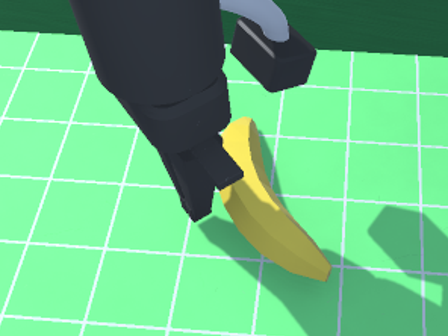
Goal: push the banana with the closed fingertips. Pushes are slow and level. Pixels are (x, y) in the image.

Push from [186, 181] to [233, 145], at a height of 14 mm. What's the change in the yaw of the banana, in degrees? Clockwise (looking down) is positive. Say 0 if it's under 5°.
20
